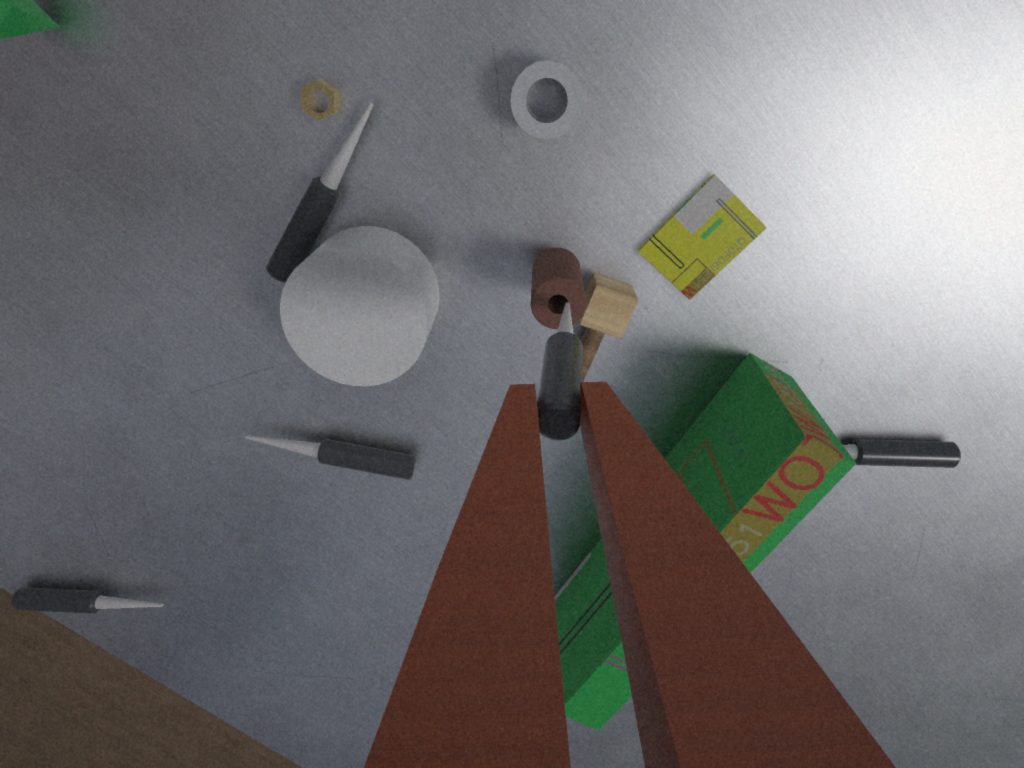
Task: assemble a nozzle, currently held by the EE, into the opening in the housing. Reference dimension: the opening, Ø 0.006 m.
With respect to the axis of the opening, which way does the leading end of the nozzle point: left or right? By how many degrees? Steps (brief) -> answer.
Leading end at (567, 304)
50 mm back along its center line: (559, 392)
If it were straight, that would be at (574, 383)
The difference has a component of 15.2 px left
At about 4.59 px/mm, that's 15.2 / 4.59 = 3.3 mm
Its rear end leans asin(3.3 / 50) = 4° that way, so its leading end points right
Final answer: 4 degrees right
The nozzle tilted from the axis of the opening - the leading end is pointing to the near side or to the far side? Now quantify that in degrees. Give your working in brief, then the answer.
If it were straight, the nozzle would be seen about 20° from end-on
It's seen about 23° from end-on
Its rear end leans 23 - 20 = 3° to the far side, so its leading end points to the near side
Final answer: 3 degrees to the near side
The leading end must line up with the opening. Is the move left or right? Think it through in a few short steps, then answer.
Leading end at (567, 304), opening at (558, 304)
Gap along the axis ≈ 0.2 mm
Pushed straight in, it lands at (567, 303)
Its miss has a component of 9.5 px right
Scale that way ≈ 3.53 px/mm
Offset = 9.5 / 3.53 = 2.7 mm
Final answer: Left
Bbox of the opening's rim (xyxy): [547, 294, 568, 314]
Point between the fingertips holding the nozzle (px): (557, 402)
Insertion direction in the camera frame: [0.04, -0.45, 0.89]
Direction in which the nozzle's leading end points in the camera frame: [0.10, -0.49, 0.87]
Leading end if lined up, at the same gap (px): (558, 304)
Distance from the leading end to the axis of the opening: 2.7 mm
